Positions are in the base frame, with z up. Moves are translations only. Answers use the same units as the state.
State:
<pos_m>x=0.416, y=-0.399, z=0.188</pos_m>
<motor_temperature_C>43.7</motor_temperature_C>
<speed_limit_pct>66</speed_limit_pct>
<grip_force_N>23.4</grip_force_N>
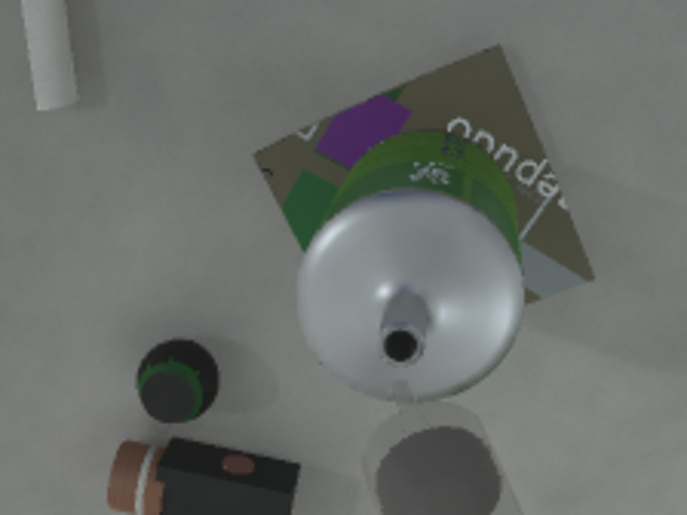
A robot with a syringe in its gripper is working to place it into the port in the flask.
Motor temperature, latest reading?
43.7 C
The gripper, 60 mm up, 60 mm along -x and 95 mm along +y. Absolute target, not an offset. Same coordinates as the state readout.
x=0.356, y=-0.304, z=0.248
